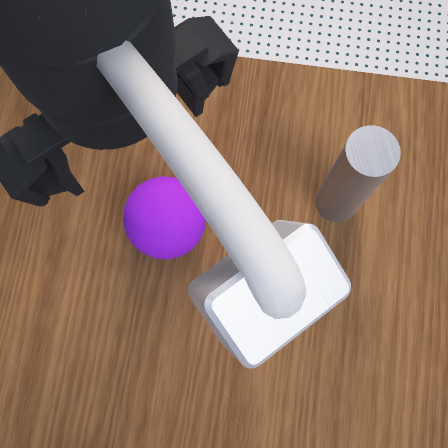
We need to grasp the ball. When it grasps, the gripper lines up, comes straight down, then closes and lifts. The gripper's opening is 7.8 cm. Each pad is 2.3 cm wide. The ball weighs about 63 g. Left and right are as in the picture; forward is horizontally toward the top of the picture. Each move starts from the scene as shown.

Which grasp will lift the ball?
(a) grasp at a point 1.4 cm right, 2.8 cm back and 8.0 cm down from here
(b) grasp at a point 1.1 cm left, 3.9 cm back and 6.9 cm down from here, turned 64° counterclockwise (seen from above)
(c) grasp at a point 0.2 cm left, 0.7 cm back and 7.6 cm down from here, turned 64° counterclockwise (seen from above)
(a)

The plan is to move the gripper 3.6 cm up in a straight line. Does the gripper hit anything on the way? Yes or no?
No

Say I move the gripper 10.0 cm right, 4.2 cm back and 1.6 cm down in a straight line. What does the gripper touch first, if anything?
The steel cylinder

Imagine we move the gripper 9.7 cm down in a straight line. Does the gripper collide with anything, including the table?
No
